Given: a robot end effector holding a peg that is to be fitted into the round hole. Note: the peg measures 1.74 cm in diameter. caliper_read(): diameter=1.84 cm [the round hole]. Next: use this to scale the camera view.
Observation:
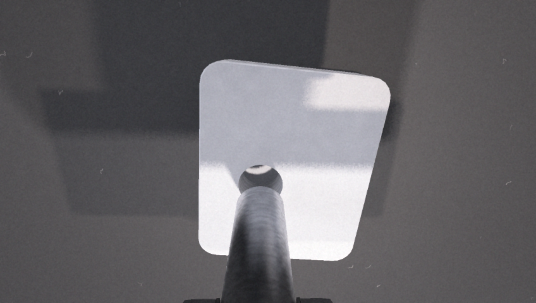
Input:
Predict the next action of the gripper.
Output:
Tilt the peg's tail end 3° closer to the camera, pivoting on its tip. Shift the peg 1.7 mm closer to the camera. Then guide it straight in.
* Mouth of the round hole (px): (260, 185)
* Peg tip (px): (260, 206)
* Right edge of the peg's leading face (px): (283, 206)
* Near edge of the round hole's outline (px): (261, 164)
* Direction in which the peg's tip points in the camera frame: [-0.04, -0.39, 0.92]
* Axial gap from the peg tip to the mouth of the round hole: 13.1 mm
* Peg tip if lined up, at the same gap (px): (260, 202)
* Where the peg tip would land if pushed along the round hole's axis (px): (260, 188)
